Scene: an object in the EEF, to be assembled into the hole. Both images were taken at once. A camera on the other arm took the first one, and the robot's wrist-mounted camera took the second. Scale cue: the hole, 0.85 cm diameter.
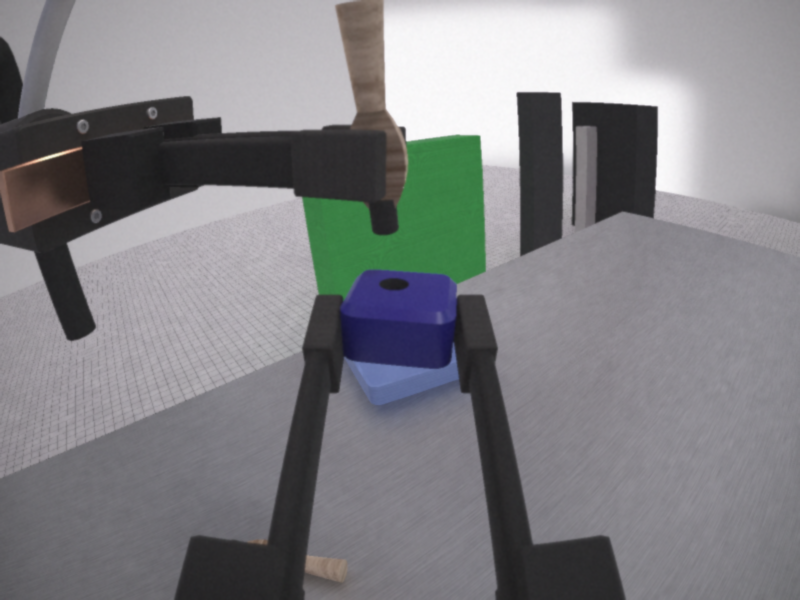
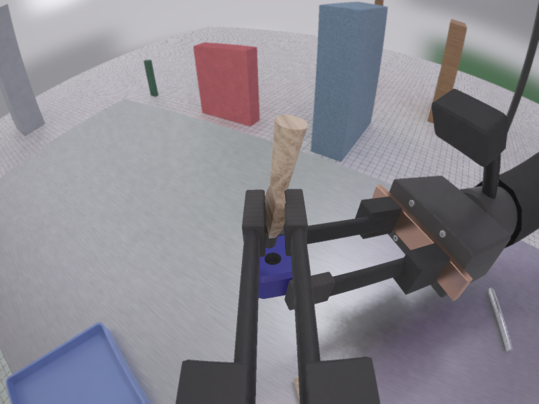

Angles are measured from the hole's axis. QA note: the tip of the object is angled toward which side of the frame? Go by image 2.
Left
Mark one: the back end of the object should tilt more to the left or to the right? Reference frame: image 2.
left
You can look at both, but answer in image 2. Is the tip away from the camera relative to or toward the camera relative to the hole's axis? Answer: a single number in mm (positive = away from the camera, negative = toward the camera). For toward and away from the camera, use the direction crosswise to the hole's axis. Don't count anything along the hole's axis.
-3.4
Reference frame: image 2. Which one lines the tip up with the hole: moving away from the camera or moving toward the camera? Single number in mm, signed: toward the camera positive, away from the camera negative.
-3.4
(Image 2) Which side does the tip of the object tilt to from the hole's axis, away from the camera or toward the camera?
Away
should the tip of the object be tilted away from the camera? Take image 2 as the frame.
no
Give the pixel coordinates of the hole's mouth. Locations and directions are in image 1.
(394, 284)
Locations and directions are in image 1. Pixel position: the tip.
(385, 229)
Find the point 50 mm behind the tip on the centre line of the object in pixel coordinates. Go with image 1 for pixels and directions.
(363, 43)
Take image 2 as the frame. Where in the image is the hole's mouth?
(272, 258)
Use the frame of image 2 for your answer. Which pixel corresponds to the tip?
(267, 242)
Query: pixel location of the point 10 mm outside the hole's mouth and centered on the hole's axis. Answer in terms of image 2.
(272, 244)
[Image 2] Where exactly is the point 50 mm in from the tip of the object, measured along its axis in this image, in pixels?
(286, 148)
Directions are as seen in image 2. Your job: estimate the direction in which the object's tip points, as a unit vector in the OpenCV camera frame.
[-0.13, 0.75, 0.64]
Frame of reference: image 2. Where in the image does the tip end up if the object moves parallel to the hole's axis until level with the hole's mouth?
(268, 263)
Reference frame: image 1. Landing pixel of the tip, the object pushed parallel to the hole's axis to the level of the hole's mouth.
(385, 279)
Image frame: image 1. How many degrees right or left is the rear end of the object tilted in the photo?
6° left.
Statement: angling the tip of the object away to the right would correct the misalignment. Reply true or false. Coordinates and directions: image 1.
false
